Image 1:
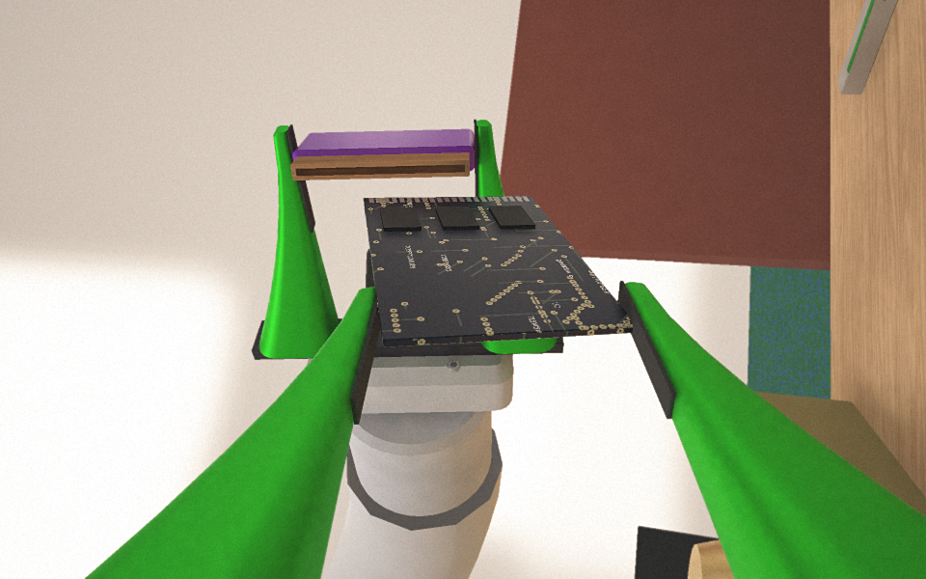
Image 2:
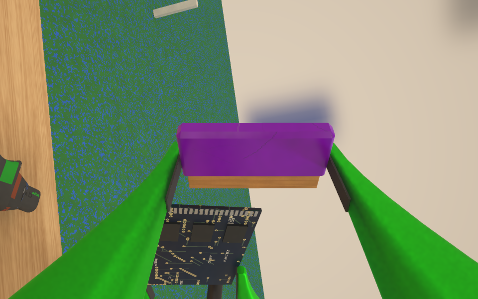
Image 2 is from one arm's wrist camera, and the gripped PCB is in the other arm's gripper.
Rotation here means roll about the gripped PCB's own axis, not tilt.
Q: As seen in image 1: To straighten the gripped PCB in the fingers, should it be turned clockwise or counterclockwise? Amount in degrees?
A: counterclockwise, 4.9°
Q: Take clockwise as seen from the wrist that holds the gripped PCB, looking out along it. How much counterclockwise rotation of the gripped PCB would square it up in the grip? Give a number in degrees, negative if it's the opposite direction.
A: 4.9
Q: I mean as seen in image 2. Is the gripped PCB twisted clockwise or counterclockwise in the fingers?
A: counterclockwise
